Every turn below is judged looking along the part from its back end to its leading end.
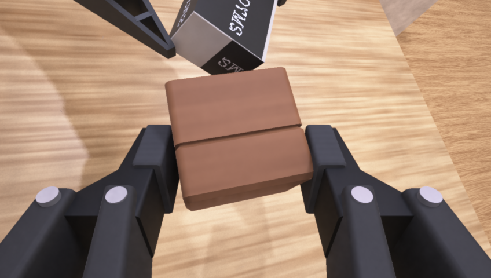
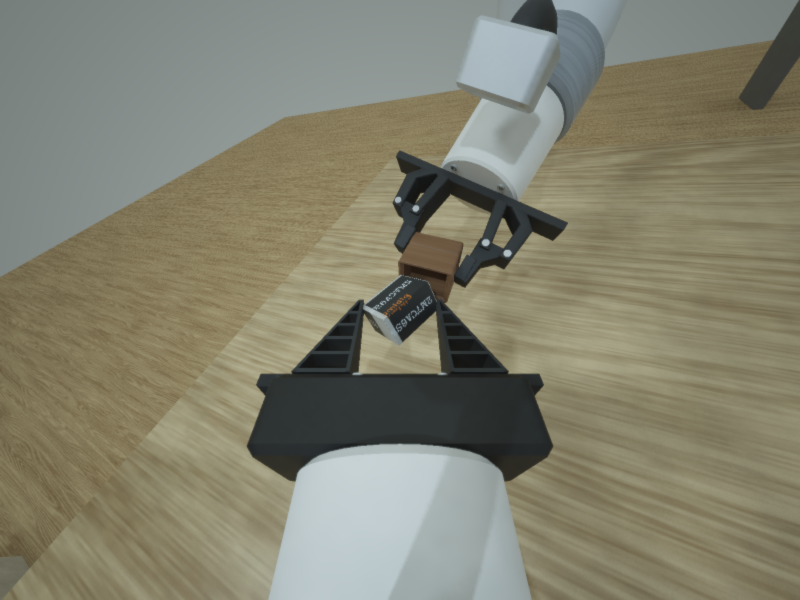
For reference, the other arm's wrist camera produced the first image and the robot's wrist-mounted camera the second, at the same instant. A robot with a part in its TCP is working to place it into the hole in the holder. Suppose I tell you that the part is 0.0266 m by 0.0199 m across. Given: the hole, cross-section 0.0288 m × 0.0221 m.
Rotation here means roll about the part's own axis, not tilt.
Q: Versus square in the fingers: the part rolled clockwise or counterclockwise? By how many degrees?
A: 35 degrees counterclockwise
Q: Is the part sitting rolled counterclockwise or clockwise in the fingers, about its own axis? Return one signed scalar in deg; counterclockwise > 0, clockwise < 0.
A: 35
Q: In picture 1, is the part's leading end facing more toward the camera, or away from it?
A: toward
